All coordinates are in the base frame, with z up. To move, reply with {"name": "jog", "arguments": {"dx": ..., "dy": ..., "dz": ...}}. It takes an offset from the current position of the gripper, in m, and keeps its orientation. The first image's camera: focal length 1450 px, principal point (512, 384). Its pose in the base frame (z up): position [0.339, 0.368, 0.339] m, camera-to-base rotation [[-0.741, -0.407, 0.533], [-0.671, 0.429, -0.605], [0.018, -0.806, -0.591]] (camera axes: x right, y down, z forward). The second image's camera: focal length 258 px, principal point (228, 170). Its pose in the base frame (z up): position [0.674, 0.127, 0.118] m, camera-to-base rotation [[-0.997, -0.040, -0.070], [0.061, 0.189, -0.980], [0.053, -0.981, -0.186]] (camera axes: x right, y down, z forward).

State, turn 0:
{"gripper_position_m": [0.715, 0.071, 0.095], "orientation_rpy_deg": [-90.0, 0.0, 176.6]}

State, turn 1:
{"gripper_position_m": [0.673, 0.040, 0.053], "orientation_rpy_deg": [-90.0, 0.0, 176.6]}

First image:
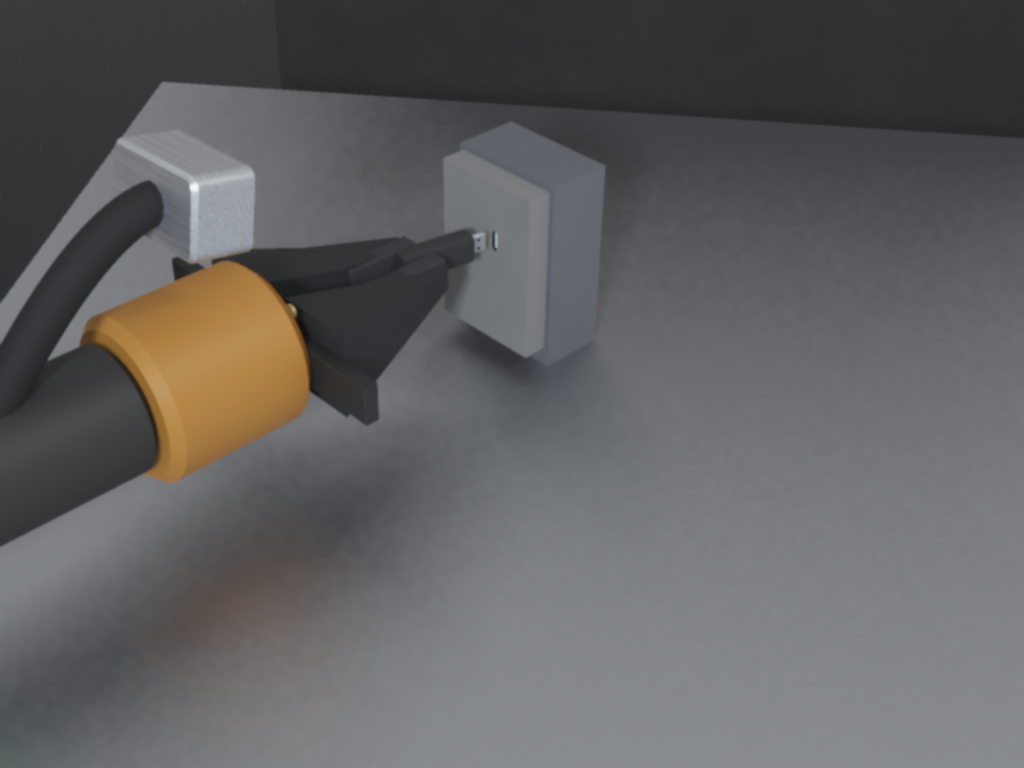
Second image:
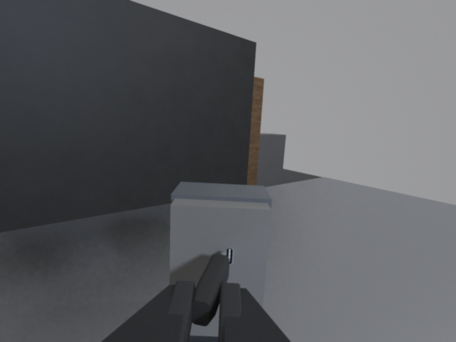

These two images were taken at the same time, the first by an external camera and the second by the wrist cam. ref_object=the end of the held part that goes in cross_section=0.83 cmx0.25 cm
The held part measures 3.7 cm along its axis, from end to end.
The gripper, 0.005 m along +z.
{"name": "jog", "arguments": {"dx": 0.000, "dy": 0.000, "dz": 0.005}}

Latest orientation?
[-90.0, 0.0, 176.6]

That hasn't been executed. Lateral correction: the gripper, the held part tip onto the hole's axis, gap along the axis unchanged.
{"name": "jog", "arguments": {"dx": -0.003, "dy": 0.000, "dz": 0.000}}
